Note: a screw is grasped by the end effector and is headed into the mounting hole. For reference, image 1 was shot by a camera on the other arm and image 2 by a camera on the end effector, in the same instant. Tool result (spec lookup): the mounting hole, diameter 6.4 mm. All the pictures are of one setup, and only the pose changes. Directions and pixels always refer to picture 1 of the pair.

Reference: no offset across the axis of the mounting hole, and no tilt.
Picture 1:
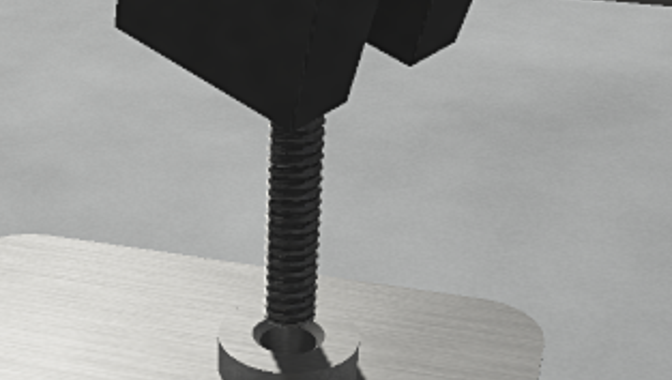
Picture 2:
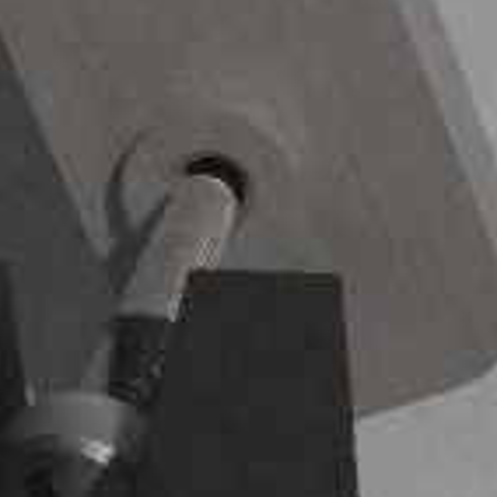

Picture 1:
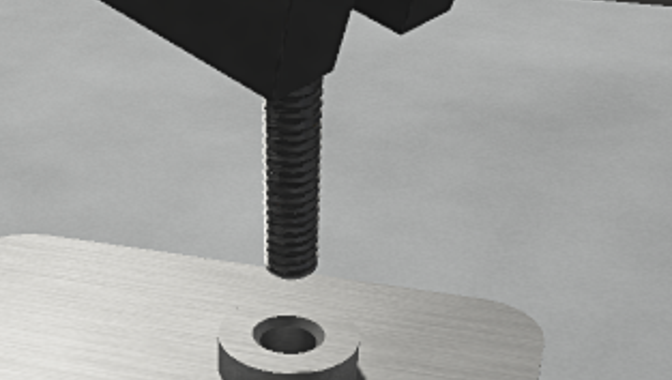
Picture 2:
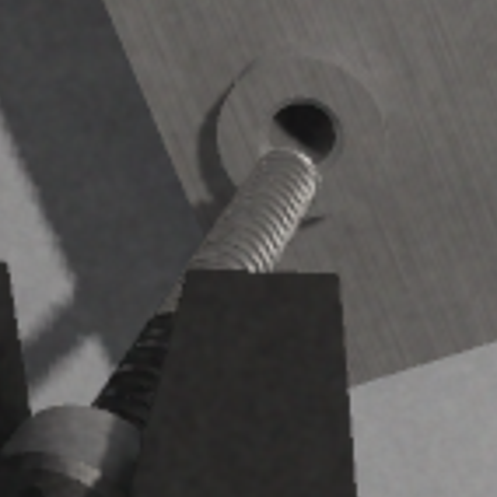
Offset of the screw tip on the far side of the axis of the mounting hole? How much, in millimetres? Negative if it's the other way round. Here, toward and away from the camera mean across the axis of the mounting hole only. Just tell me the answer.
0
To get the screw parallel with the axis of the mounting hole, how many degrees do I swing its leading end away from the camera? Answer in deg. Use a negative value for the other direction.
-11.8
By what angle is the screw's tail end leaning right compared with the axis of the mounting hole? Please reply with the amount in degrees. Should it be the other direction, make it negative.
-1.3
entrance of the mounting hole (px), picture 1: (288, 334)

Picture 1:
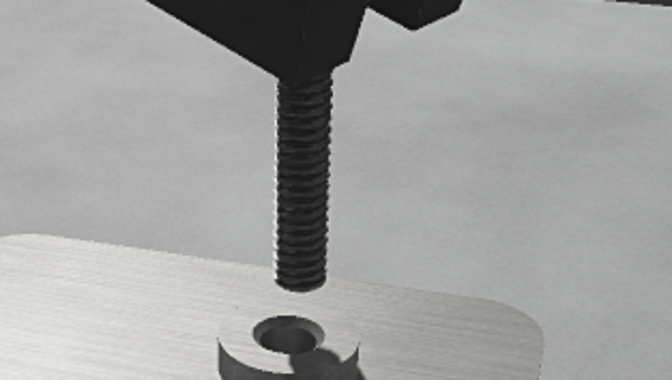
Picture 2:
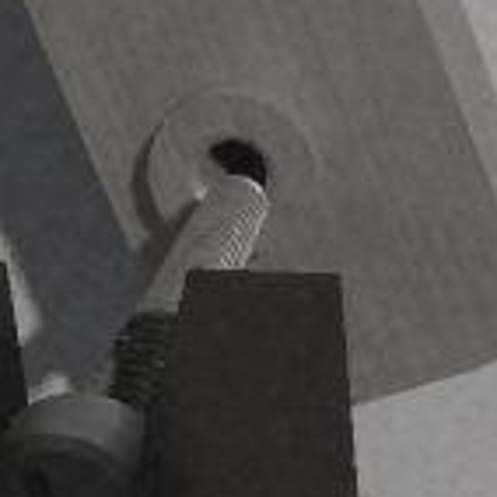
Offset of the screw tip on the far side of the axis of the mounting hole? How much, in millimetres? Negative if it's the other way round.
+1
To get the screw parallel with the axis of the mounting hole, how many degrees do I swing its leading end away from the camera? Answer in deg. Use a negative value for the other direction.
-1.8
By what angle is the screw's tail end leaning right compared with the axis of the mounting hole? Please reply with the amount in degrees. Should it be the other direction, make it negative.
-1.1
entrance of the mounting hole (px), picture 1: (288, 334)

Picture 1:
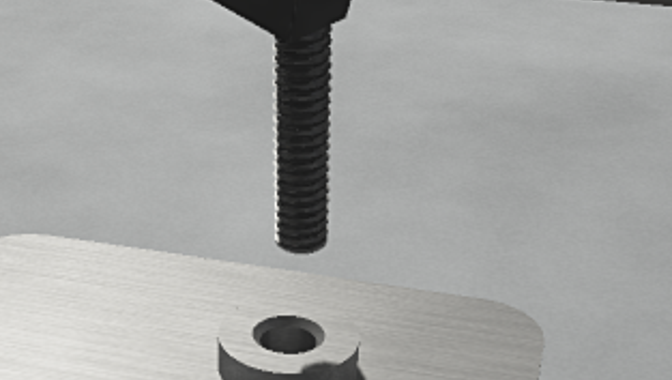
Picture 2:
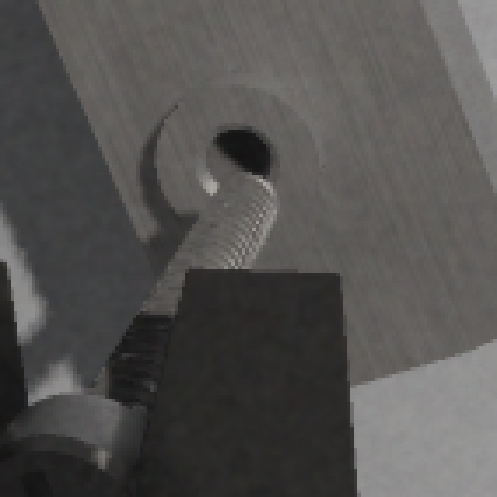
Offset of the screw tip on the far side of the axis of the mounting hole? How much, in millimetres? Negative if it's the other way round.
+3
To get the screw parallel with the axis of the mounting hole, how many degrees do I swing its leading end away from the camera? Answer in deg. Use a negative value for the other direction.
-3.6
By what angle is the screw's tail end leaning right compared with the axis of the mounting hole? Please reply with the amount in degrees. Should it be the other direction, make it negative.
-1.9
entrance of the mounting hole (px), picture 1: (288, 334)

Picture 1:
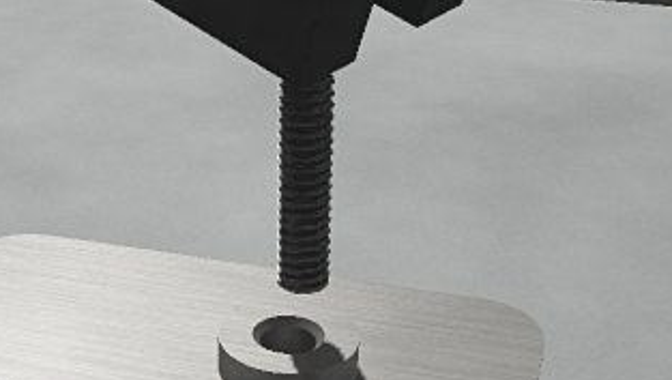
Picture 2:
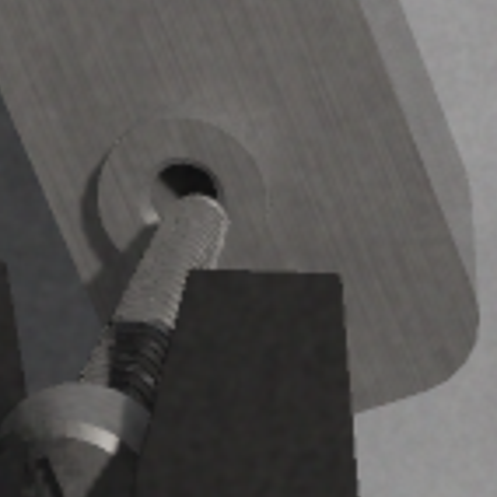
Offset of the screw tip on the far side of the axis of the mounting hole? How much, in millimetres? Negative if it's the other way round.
+2
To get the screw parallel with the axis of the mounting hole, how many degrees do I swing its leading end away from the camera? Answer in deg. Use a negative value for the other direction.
+1.6
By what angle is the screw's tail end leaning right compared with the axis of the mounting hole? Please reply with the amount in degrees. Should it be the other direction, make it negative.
-1.4
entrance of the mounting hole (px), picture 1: (288, 334)
